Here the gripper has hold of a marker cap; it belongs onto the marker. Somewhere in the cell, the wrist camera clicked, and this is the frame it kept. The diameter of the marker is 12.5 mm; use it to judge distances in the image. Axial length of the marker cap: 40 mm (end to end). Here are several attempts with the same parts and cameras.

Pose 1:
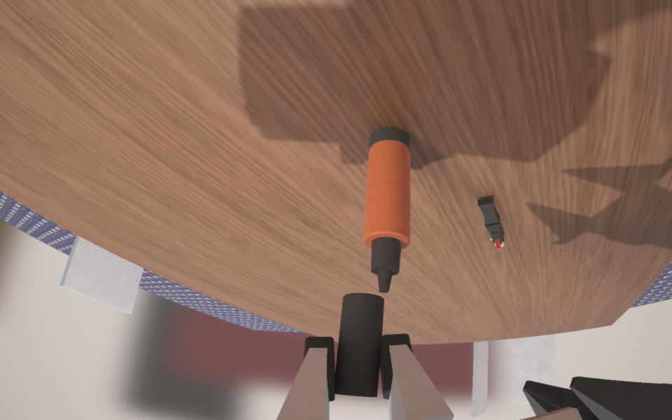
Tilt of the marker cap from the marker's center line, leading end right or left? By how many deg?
0°

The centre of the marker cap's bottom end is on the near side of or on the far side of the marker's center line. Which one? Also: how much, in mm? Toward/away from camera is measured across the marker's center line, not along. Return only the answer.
10.5 mm to the far side

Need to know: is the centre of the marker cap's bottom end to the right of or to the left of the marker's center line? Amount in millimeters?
7.9 mm left
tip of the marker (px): [383, 291]
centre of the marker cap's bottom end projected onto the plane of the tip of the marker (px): [363, 297]

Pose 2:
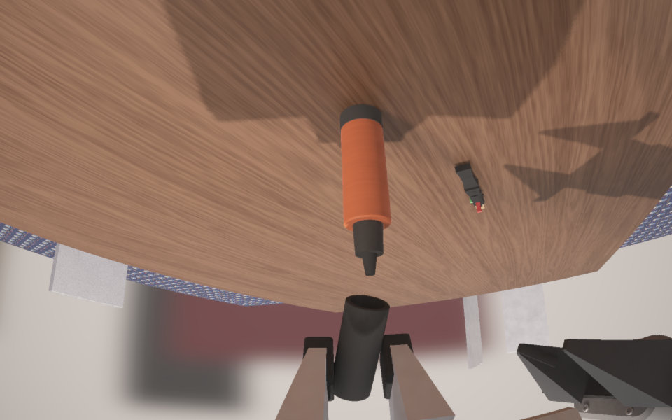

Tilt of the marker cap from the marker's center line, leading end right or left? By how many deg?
12° right

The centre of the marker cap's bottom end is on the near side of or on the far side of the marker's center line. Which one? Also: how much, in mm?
0.5 mm to the far side

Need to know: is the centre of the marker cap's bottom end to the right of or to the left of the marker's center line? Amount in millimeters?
1.4 mm left
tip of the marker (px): [370, 274]
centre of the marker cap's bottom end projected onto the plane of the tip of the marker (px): [366, 275]

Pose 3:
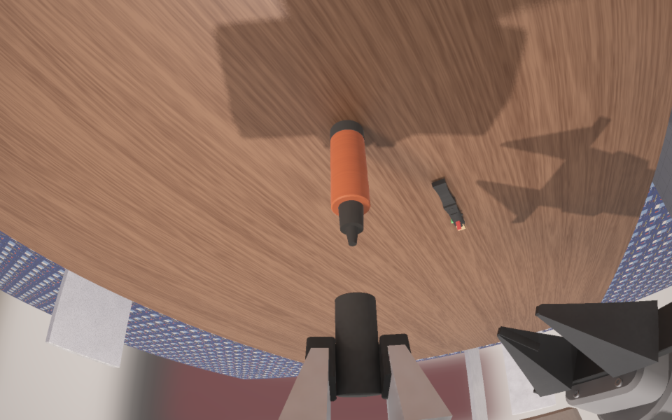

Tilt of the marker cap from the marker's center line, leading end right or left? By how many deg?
0°

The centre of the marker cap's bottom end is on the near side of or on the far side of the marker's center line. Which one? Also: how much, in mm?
0.0 mm

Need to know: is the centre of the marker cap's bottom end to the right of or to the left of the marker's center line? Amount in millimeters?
0.0 mm
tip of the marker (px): [352, 244]
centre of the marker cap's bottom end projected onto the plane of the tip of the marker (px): [352, 244]
